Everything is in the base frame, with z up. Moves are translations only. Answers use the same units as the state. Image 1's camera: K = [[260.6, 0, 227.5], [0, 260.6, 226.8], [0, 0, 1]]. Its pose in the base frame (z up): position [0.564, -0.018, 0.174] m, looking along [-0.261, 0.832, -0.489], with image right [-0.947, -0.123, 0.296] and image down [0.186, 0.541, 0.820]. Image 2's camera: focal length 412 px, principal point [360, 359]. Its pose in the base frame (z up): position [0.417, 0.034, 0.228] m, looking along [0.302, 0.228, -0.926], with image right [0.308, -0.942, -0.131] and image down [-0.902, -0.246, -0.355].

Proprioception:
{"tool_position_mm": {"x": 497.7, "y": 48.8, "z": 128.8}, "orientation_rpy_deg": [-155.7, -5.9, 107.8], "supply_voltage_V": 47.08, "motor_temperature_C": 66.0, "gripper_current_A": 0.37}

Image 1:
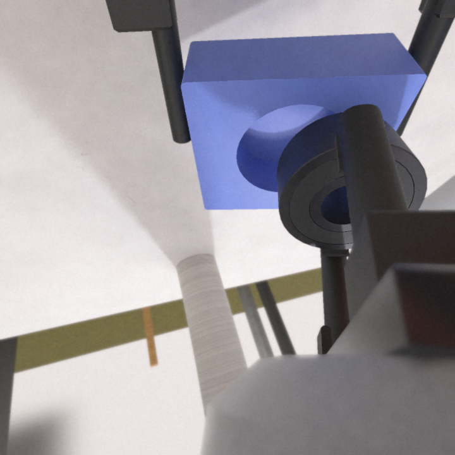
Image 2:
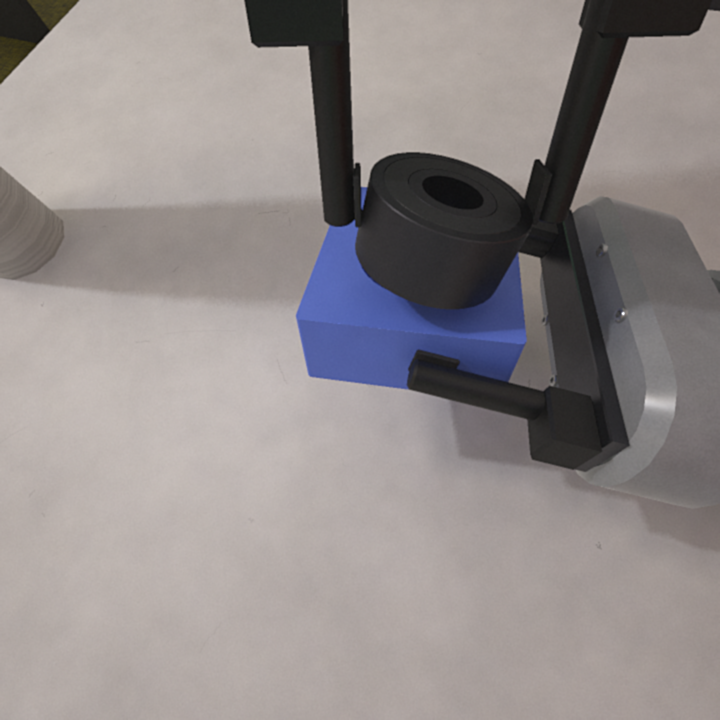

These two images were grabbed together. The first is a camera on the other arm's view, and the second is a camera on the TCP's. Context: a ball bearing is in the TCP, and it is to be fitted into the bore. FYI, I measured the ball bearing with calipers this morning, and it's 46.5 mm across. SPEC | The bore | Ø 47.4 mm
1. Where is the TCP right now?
{"x": 497.7, "y": 48.8, "z": 128.8}

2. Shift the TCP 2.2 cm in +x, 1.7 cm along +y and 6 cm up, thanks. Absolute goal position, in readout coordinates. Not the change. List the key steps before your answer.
Now at {"x": 497.7, "y": 48.8, "z": 128.8}
Move by {"x": 22.0, "y": 17.0, "z": 60.0}
x: 497.7 + 22.0 = 519.7
y: 48.8 + 17.0 = 65.8
z: 128.8 + 60.0 = 188.8
So: {"x": 519.7, "y": 65.8, "z": 188.8}

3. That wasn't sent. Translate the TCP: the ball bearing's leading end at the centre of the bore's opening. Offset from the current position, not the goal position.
{"x": 11.7, "y": 3.9, "z": -14.9}
